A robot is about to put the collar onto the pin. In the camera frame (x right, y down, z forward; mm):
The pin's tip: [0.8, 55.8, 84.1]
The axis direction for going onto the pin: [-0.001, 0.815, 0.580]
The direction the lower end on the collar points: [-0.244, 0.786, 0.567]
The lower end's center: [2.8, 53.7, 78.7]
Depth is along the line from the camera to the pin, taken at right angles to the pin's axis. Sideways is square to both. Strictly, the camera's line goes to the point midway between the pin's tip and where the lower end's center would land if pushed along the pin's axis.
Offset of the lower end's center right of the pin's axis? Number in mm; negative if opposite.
+2.1

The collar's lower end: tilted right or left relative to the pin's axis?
left

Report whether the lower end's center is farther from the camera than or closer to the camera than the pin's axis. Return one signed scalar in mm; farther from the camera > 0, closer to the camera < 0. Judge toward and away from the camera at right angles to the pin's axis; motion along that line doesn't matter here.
-3.0
